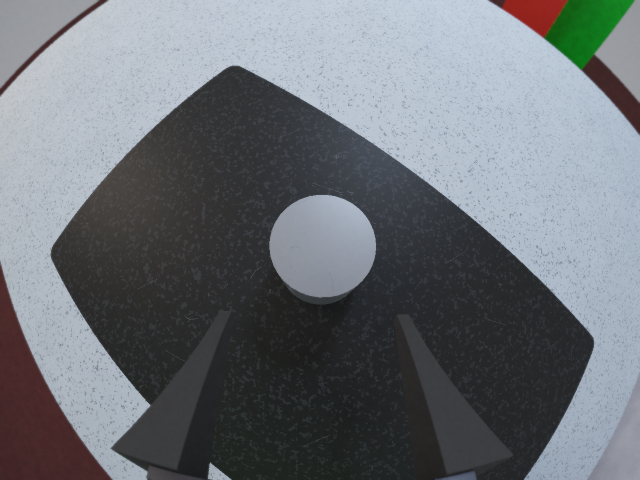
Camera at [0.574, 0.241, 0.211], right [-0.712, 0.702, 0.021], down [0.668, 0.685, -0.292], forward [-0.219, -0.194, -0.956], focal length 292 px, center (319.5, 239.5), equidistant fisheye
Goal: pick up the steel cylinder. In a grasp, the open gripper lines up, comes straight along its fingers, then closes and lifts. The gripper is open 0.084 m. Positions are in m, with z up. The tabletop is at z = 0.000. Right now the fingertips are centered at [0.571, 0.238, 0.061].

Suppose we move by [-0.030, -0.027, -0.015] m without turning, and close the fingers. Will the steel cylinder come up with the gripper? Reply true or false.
true

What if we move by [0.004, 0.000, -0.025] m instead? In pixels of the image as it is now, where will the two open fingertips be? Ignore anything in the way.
[239, 320] and [379, 324]

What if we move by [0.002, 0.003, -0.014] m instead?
[241, 322] and [390, 324]
